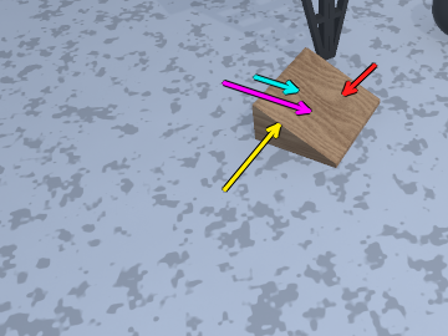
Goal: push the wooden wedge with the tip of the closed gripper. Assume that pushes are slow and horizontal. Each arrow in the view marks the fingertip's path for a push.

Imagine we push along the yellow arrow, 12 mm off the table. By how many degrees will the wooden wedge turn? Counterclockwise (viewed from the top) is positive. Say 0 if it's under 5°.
0
